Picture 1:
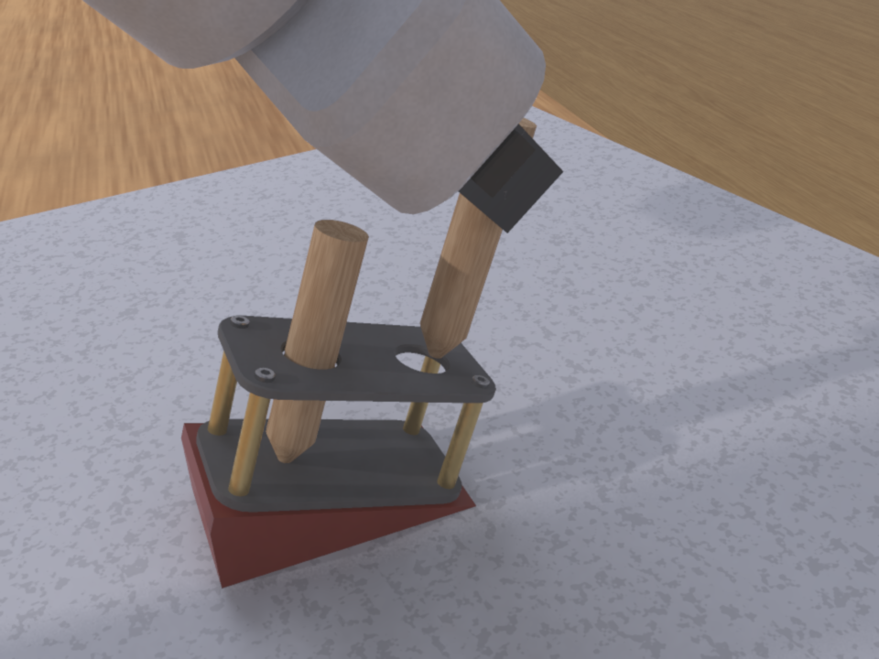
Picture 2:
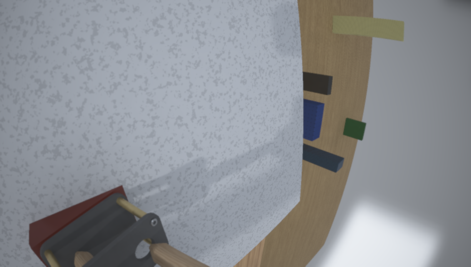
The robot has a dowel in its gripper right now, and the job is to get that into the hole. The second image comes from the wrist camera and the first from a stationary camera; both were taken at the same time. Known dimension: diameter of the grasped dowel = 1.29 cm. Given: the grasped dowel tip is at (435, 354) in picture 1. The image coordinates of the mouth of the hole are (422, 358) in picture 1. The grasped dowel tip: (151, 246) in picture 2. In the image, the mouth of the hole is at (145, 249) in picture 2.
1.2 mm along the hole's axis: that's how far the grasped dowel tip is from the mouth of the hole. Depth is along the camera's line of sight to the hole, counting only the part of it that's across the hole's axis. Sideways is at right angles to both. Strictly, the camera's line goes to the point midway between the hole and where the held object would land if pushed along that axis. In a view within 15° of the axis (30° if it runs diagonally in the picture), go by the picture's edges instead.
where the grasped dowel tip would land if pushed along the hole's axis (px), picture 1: (434, 358)
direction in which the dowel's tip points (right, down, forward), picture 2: [-0.88, -0.17, 0.44]
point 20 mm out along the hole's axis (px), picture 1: (443, 290)
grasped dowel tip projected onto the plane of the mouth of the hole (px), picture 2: (149, 245)
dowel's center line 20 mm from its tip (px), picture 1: (456, 287)
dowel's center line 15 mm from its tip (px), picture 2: (171, 259)
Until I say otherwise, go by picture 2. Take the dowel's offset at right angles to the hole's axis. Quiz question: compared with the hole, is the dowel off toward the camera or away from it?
Away from it
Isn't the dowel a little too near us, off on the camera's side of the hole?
No
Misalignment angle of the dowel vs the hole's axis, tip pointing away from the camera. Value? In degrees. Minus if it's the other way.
0
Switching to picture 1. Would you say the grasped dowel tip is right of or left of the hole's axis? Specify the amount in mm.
3.1 mm right
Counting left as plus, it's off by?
-3.1 mm
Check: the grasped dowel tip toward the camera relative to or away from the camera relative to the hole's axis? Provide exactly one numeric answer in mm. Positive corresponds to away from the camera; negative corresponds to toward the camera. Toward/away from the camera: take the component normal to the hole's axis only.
1.9
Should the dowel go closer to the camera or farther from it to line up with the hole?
Closer
